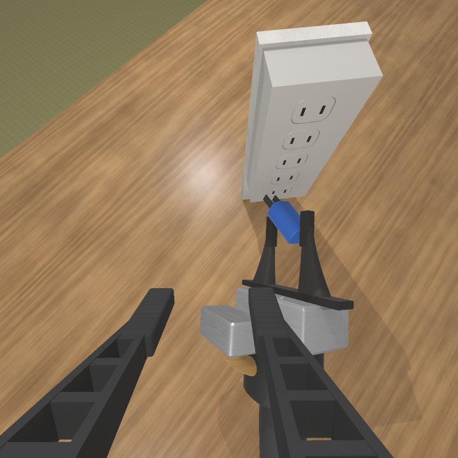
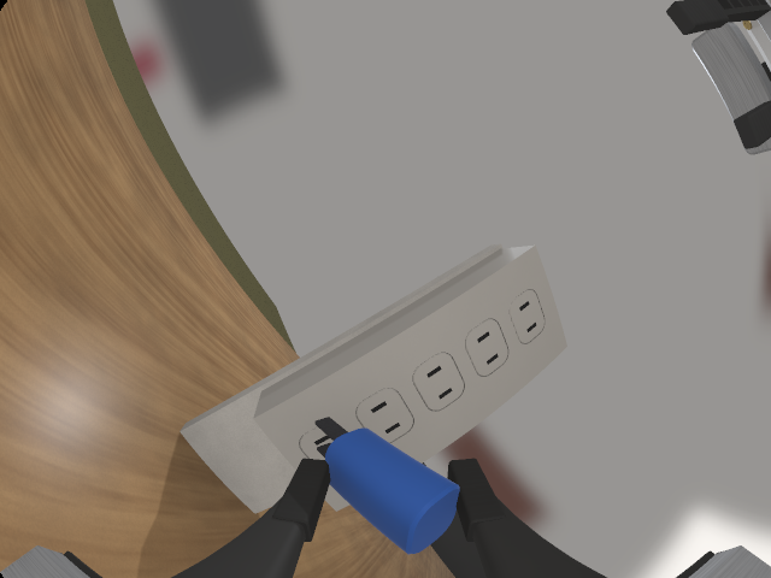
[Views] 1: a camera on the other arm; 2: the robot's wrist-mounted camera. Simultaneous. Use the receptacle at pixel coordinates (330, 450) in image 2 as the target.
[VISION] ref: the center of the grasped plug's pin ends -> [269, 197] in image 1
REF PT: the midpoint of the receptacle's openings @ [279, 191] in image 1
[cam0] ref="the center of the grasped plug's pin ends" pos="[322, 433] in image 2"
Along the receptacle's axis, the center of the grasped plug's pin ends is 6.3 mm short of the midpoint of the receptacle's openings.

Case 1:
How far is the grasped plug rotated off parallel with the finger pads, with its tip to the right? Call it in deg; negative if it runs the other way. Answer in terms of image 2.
-42
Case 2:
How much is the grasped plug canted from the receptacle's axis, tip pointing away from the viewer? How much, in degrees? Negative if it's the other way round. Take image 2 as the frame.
-8
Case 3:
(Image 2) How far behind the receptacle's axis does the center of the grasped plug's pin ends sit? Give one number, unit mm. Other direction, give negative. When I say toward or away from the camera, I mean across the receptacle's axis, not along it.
-12.8
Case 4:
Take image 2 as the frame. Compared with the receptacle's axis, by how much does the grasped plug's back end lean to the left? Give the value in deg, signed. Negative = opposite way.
-25
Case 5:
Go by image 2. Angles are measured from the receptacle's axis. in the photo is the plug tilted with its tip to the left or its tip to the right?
left
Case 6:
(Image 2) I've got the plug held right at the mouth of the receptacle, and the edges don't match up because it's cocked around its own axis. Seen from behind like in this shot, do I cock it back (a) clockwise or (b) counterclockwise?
b
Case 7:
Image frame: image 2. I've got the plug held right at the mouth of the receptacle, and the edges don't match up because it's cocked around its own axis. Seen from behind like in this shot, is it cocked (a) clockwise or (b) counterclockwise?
a
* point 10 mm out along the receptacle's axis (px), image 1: [281, 200]
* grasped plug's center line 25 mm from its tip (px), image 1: [281, 212]
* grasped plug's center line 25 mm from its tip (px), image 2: [361, 467]
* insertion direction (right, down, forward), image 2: [-0.28, -0.05, 0.96]
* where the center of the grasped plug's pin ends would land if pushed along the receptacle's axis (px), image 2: [321, 425]
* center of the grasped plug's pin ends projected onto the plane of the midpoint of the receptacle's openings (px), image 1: [268, 191]
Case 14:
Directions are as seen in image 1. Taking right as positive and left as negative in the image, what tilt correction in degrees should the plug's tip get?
21°
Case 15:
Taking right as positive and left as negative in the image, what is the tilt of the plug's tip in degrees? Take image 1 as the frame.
-21°
